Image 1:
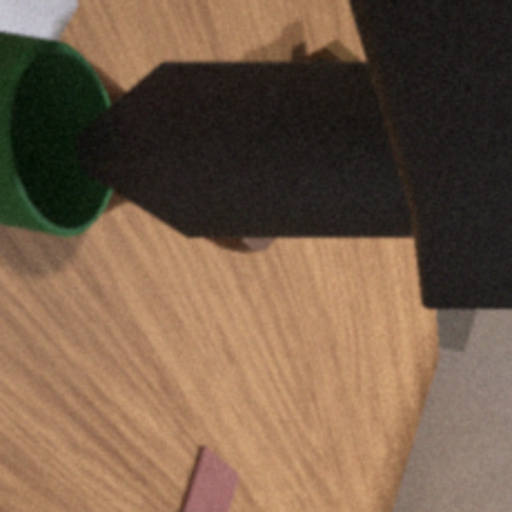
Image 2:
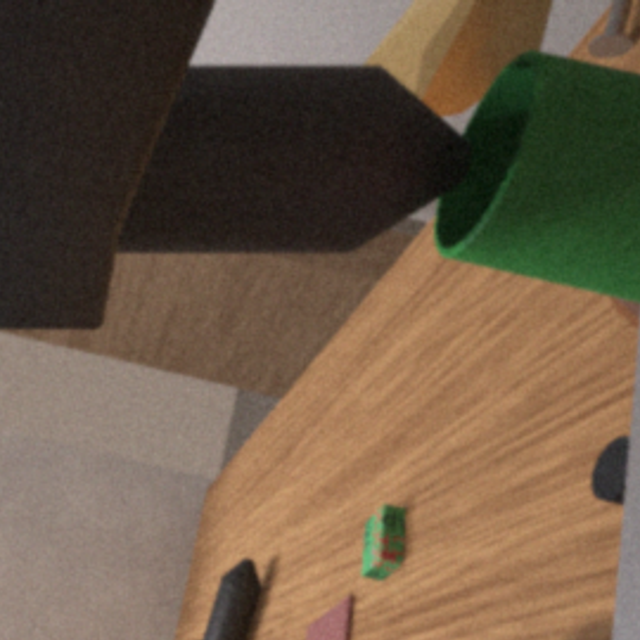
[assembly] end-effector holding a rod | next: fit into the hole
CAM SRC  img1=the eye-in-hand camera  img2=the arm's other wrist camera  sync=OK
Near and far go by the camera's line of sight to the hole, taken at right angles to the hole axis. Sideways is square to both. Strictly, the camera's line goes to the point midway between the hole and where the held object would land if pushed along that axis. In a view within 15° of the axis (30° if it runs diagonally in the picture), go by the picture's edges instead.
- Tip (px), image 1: [85, 153]
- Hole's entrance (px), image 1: [67, 143]
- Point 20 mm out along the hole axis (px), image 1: [191, 166]
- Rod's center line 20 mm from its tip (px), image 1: [216, 153]
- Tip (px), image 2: [460, 163]
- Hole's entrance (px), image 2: [481, 158]
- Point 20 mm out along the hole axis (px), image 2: [341, 126]
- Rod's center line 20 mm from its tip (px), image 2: [320, 163]
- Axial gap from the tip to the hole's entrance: 2.1 mm
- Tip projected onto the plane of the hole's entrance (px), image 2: [475, 166]
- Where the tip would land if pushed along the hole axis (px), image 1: [72, 151]
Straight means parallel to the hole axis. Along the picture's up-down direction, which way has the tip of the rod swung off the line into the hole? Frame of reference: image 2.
Upward
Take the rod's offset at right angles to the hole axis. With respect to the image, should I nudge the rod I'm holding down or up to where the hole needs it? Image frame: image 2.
up
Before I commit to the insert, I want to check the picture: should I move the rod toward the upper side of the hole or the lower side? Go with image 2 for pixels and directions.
Move it toward the upper side in the picture.
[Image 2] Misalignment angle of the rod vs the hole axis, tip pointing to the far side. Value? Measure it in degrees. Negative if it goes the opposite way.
8
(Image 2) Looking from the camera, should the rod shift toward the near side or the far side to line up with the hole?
Near side
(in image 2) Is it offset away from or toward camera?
Away
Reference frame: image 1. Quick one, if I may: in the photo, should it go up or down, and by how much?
Up, 0.9 mm
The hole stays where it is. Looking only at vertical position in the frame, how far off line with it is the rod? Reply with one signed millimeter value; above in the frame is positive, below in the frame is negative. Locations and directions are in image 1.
-0.9 mm
